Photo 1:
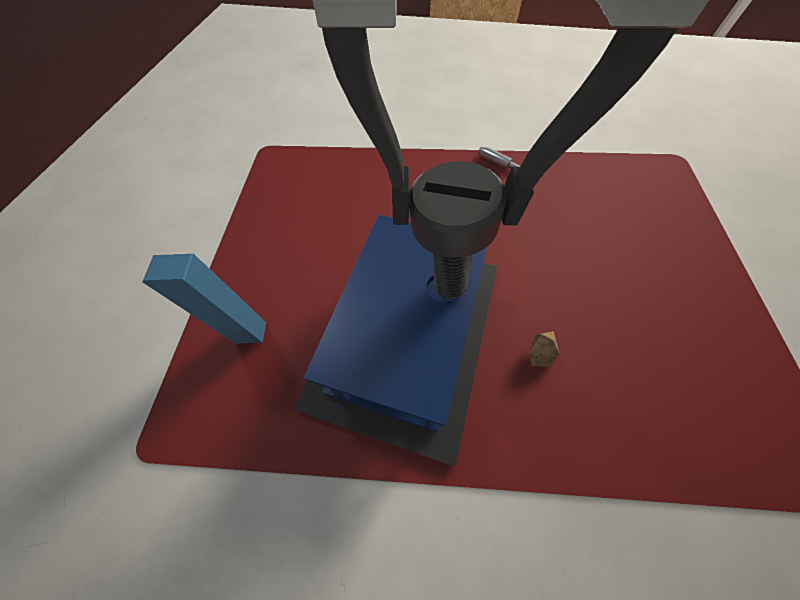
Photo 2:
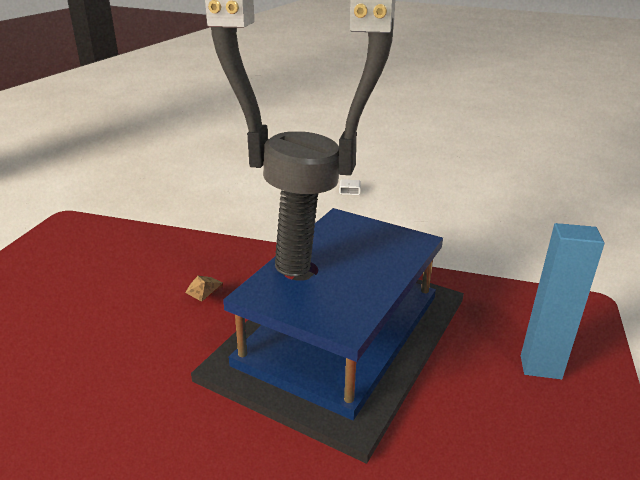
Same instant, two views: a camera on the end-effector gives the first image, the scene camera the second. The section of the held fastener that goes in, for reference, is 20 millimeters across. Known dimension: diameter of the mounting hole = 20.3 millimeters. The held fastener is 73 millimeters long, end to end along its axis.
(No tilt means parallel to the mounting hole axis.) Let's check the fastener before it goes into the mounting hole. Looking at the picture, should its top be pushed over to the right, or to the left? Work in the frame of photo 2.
Left
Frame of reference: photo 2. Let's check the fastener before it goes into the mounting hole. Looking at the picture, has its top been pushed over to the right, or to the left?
Right
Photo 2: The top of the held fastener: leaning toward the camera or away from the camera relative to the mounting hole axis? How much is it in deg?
1° toward
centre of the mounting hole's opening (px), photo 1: [443, 287]
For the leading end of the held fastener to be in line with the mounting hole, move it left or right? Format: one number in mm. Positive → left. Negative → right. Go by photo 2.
-4.2
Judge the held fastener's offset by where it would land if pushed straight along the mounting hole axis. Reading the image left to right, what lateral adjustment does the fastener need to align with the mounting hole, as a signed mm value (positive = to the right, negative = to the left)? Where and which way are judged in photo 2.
+4.2 mm
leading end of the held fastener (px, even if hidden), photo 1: [450, 284]
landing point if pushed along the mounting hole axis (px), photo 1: [450, 286]
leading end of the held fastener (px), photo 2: [292, 267]
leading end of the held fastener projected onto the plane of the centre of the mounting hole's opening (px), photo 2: [292, 269]
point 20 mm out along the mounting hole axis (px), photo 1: [447, 268]
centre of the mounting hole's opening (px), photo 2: [300, 270]
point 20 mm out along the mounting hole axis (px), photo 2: [299, 239]
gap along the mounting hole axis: 1.7 mm
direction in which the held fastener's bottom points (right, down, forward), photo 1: [0.12, 0.45, 0.88]
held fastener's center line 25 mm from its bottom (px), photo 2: [296, 228]
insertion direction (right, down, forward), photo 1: [0.02, 0.46, 0.89]
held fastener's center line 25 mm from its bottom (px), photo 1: [452, 260]
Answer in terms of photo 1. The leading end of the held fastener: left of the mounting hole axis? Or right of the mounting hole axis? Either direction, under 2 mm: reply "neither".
right
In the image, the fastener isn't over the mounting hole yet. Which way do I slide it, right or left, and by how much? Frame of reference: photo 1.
Left, 4.0 mm
